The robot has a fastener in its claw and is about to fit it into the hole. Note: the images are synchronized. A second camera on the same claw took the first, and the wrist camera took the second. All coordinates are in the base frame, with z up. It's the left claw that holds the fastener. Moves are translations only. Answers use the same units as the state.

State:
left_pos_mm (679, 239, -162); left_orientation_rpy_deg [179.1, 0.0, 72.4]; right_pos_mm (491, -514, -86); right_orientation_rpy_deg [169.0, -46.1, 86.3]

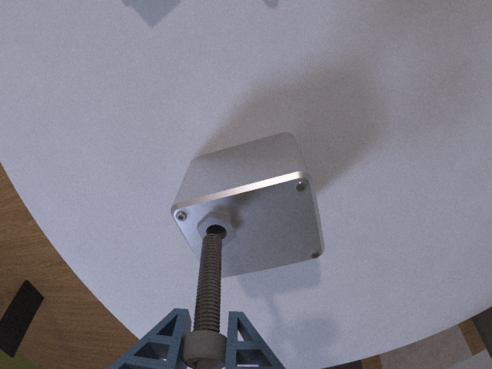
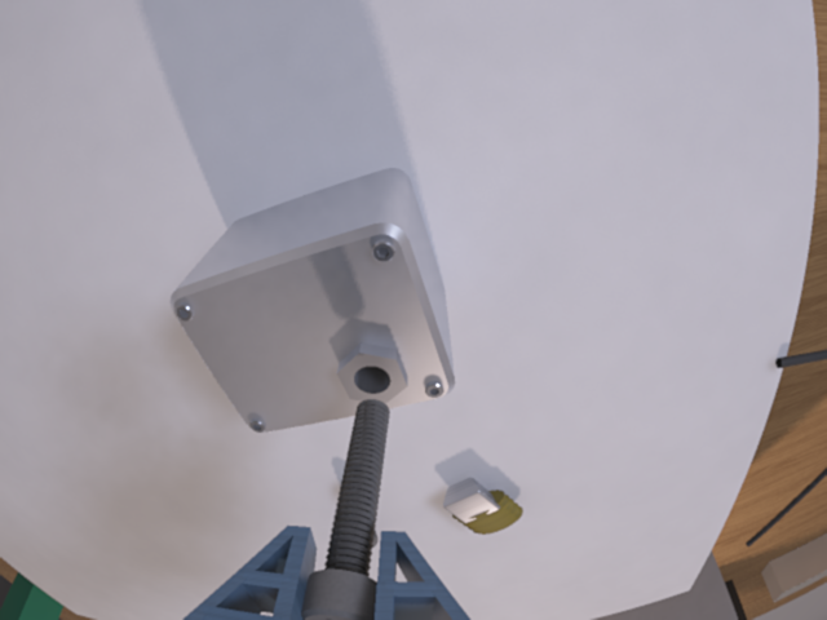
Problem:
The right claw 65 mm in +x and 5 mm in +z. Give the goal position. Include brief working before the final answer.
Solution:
Now at (491, -514, -86)
Move by (65, 0, 5)
x: 491 + 65 = 556
y: -514 + 0 = -514
z: -86 + 5 = -81
Answer: (556, -514, -81)
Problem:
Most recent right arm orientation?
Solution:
[169.0, -46.1, 86.3]
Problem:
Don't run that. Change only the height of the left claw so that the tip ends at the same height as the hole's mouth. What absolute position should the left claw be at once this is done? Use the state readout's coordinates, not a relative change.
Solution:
(679, 239, -170)
